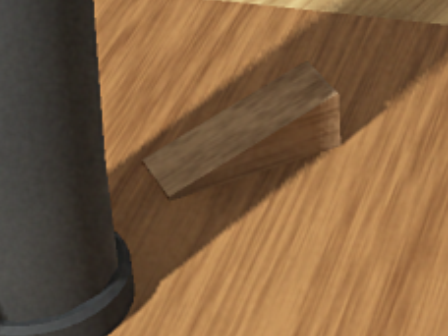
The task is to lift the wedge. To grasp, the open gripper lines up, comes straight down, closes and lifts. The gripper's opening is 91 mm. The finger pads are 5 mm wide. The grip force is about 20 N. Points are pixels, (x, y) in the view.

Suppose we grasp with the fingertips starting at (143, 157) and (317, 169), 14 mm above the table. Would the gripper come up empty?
Yes.
